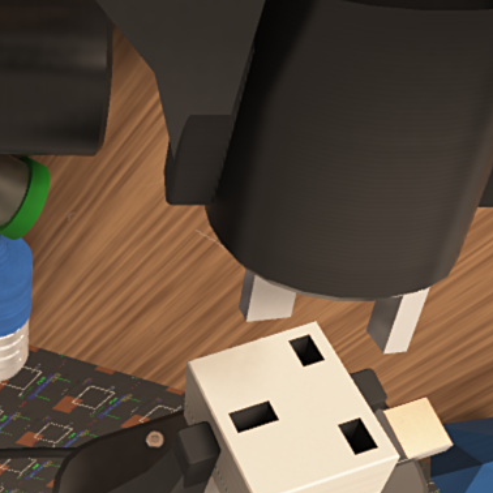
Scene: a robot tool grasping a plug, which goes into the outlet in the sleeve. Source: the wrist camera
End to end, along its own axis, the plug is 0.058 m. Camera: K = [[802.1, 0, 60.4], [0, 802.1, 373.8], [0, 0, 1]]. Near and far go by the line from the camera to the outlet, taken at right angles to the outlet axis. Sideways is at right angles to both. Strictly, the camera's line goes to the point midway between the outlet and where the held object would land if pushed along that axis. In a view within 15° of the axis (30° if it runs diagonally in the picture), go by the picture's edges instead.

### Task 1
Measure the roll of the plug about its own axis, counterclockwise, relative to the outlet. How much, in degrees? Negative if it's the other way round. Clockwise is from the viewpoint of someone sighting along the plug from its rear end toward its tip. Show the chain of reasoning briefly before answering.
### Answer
Across its tip, its midline runs from (242, 316) to (366, 303)
Matched to the outlet, that would run from (244, 321) to (362, 299)
So it's rolled about 6° clockwise
Final answer: -6
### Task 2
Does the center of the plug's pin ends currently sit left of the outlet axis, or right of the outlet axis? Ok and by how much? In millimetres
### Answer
1.2 mm left
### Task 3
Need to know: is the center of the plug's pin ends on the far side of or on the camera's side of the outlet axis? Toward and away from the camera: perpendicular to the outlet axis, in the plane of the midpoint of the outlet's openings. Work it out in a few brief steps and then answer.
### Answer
Tip at (304, 310), outlet at (287, 405)
Gap along the axis ≈ 28.9 mm
Pushed straight in, it lands at (283, 396)
Its miss has a component of 7.8 px away from the camera
Scale that way ≈ 4.14 px/mm
Offset = 7.8 / 4.14 = 1.9 mm
Final answer: Far side
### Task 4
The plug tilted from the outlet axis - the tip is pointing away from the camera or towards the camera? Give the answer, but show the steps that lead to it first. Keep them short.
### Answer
If it were straight, the plug would be seen about 39° from end-on
It's seen about 56° from end-on
Its rear end leans 56 - 39 = 17° away from the camera, so its tip points towards the camera
Final answer: Towards
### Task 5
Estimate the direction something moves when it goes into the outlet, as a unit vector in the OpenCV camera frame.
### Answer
[0.10, 0.55, 0.83]
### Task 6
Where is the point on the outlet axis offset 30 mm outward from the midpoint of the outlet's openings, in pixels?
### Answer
(310, 316)
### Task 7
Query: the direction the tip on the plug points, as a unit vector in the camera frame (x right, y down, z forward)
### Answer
[0.00, 0.76, 0.65]
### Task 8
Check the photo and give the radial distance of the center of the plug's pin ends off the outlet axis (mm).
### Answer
2.3
